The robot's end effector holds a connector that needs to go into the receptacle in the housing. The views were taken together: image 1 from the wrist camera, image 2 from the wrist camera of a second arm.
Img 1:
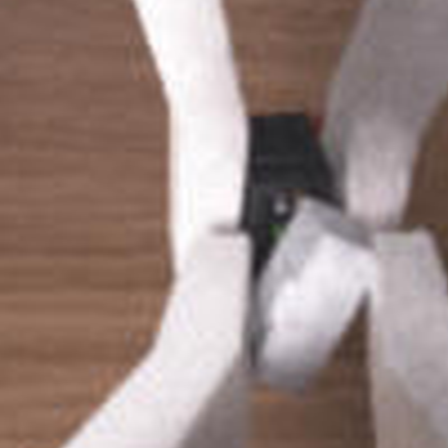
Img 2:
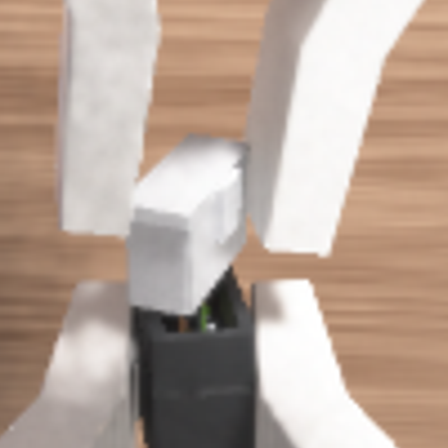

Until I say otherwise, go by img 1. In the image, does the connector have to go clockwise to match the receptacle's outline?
No.

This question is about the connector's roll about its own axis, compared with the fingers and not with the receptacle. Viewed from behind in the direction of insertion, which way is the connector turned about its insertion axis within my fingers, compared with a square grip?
Clockwise

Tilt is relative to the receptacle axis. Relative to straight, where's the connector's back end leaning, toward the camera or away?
It's leaning toward the camera.
